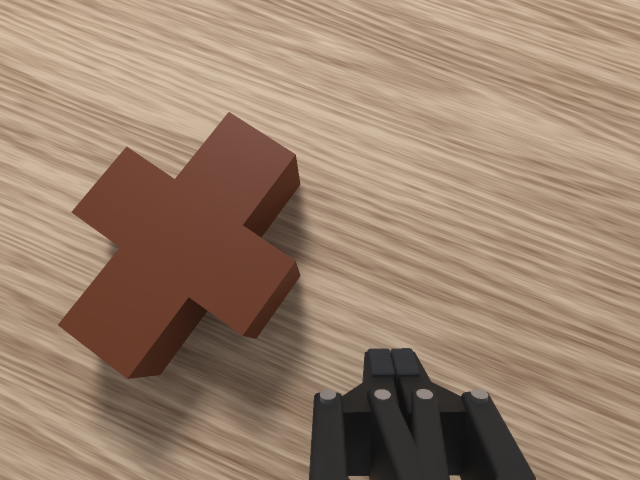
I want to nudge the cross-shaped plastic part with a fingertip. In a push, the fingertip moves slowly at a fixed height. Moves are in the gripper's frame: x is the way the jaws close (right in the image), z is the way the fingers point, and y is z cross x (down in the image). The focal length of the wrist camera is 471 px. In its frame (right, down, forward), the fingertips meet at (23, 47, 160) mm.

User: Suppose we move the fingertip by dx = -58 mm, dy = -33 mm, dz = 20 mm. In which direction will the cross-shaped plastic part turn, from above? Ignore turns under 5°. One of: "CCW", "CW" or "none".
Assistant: none

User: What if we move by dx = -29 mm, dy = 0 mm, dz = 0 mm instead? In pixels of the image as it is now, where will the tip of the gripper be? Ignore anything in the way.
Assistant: (302, 379)

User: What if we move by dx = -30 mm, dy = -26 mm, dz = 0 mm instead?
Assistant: (298, 309)

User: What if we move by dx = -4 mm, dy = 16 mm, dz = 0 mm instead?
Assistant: (375, 418)

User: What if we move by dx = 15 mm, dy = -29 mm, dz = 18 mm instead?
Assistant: (427, 279)

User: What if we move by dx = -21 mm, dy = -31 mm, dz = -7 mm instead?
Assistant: (327, 306)
